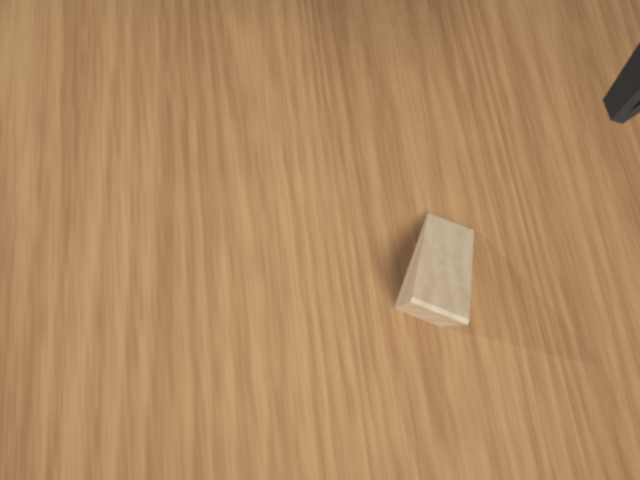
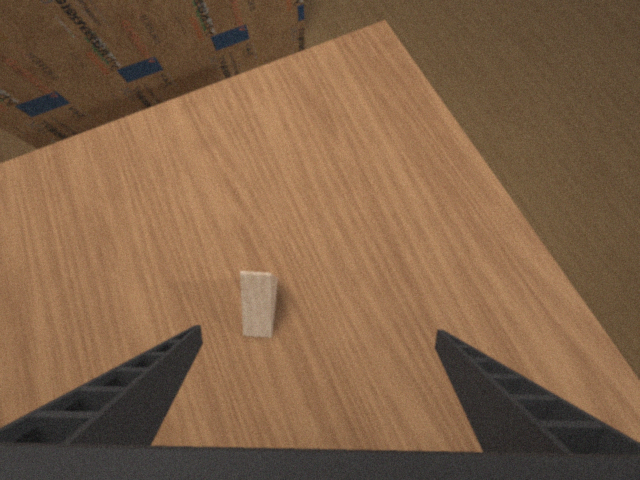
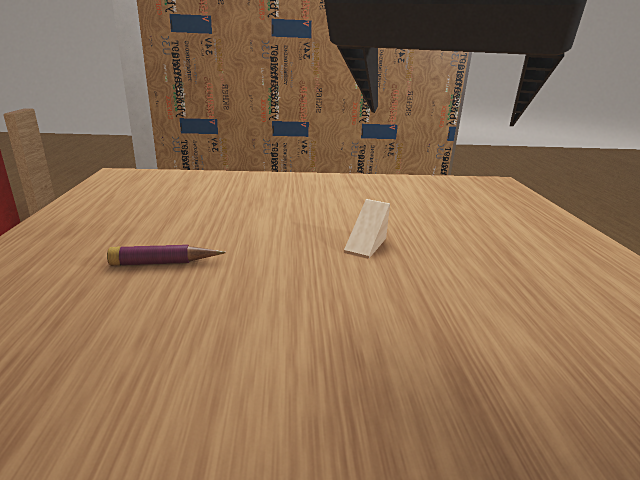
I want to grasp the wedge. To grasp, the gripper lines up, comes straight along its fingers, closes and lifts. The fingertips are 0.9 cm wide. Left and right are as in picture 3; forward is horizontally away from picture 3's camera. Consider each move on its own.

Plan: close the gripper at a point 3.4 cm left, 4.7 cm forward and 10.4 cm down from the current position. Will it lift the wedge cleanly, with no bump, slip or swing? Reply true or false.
true

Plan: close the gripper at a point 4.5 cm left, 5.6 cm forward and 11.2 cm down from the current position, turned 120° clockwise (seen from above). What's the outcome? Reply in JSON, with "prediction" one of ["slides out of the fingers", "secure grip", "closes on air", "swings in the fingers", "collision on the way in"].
{"prediction": "slides out of the fingers"}

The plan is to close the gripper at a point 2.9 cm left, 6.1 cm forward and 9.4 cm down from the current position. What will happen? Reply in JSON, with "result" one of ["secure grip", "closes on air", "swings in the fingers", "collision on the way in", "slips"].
{"result": "secure grip"}
